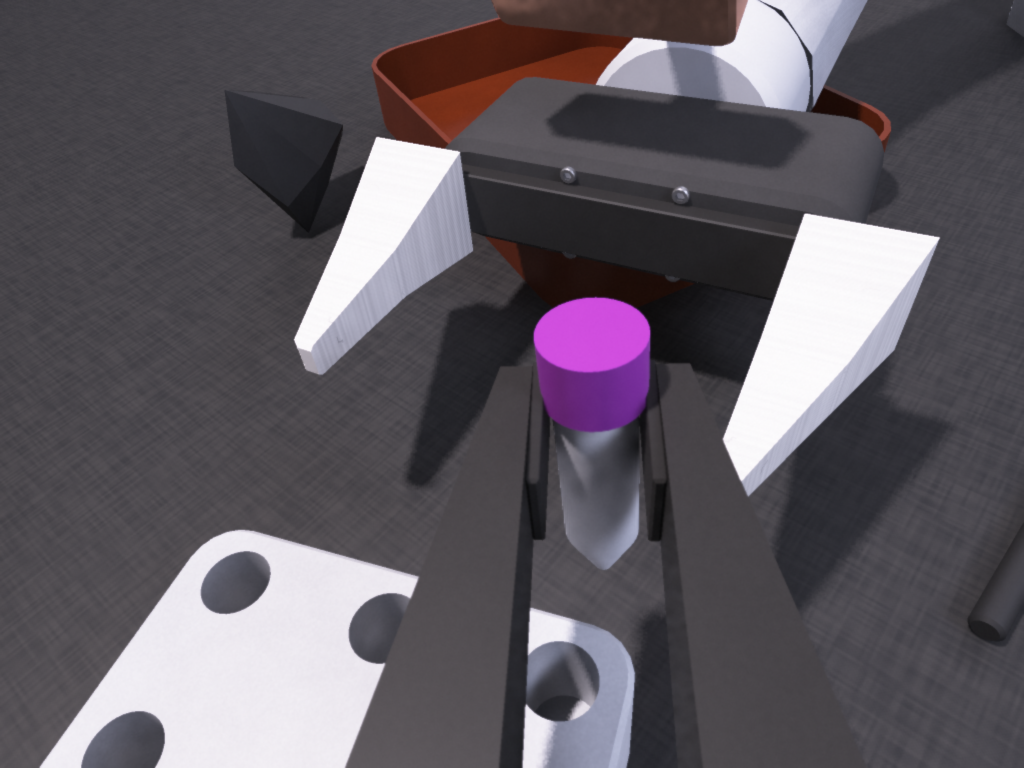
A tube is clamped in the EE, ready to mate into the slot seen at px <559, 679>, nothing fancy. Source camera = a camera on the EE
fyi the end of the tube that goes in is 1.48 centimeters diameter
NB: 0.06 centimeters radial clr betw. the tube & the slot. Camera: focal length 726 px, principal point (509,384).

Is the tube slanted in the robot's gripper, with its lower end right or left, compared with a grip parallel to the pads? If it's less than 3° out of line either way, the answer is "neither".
neither

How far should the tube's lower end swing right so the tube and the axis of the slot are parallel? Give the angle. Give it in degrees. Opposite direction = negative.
-2

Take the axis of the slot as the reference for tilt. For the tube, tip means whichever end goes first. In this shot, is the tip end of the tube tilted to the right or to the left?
It's tilted to the right.

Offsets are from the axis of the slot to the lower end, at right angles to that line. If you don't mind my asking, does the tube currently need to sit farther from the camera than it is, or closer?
closer

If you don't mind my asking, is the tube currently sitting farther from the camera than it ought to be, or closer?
farther

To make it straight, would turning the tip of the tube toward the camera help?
No

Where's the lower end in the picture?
(603,562)

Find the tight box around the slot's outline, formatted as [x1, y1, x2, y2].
[518, 641, 599, 721]

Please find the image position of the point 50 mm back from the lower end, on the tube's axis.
(594,395)

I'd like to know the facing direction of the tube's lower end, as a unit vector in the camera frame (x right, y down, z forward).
[0.12, 0.72, 0.68]

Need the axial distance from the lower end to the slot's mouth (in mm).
5.2 mm

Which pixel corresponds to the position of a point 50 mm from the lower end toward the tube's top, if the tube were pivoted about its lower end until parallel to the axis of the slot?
(603,402)

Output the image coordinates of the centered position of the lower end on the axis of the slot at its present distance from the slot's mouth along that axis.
(557,668)

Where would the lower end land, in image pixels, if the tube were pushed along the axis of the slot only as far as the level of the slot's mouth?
(603,574)

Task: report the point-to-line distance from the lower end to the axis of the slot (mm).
25.1 mm
